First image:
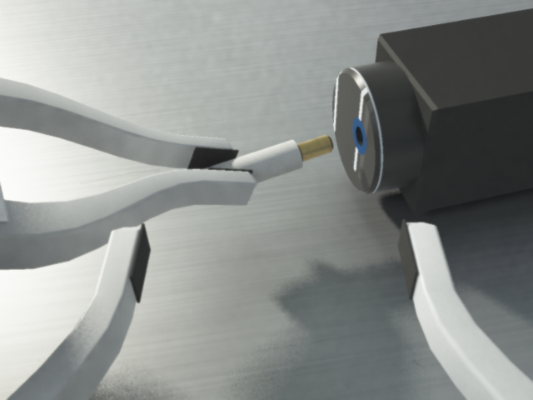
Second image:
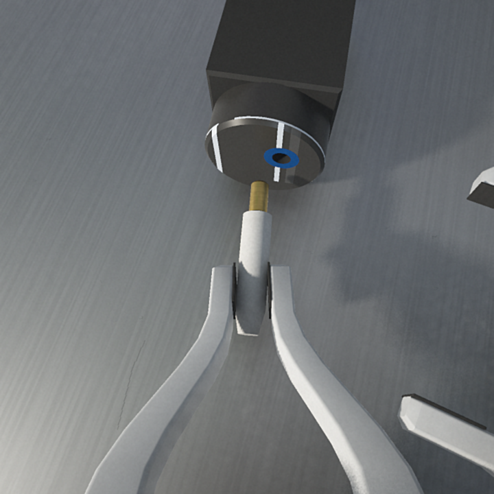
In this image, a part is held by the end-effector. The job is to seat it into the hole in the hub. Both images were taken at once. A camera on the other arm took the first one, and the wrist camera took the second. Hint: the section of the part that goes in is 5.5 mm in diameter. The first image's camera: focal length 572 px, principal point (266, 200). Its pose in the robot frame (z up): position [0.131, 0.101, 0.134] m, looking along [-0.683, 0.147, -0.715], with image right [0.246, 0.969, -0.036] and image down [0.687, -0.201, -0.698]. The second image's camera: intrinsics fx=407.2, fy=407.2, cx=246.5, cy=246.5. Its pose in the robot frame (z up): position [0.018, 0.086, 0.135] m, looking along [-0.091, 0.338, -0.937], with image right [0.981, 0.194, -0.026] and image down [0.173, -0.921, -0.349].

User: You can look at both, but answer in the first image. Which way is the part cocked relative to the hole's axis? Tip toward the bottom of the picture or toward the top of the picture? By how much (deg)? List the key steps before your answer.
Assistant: Tip at (330, 142)
20 mm back along its center line: (268, 163)
If it were straight, that would be at (265, 155)
The difference has a component of 8.5 px toward the bottom of the picture
At about 3.43 px/mm, that's 8.5 / 3.43 = 2.5 mm
Its tail end leans asin(2.5 / 20) = 7° that way, so its tip points toward the top of the picture
Answer: 7° up
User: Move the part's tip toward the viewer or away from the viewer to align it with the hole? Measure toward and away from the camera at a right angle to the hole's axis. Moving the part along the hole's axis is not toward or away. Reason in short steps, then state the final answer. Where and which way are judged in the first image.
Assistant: The first image: tip at (330, 142), hole at (359, 136)
The second image: tip at (260, 182), hole at (281, 158)
Let g be the gap along the axis, d the offset away from the first image's camera, and s the offset downward in the first image
s ≈ 0.3 mm
In the first image it looks 8.6 mm out along the axis: 0.95 g + 0.32 d = 8.6
In the second image it looks -5.0 mm across the axis (right is positive): -0.71 d + 0.71 s = -5.0
Solving: g = 6.6 mm, d = 7.3 mm
Answer: toward
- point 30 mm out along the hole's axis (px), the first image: (258, 156)
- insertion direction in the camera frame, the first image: [0.97, -0.20, 0.15]
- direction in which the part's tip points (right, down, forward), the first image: [0.93, -0.32, 0.17]
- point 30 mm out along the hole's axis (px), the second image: (263, 249)
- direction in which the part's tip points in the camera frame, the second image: [0.08, -0.96, 0.28]
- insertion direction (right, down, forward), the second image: [0.19, -0.92, 0.34]
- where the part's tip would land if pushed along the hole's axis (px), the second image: (264, 164)
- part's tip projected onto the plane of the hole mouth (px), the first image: (351, 138)
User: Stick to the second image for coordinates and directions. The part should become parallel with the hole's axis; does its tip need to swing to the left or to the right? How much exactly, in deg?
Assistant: 7° right
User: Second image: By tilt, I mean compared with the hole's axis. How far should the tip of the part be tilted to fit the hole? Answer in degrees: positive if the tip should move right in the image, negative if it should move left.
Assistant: +7°
